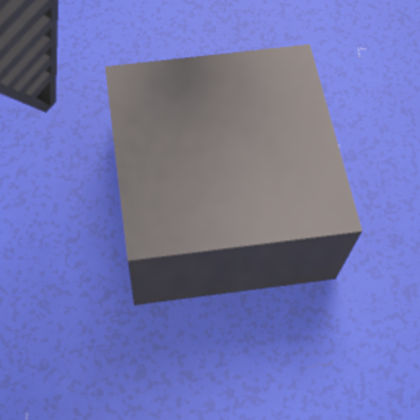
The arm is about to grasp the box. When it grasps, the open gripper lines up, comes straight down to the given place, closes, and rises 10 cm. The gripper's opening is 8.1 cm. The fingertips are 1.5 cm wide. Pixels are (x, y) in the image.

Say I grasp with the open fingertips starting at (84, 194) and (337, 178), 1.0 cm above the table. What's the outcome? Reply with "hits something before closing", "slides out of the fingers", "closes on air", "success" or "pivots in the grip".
success
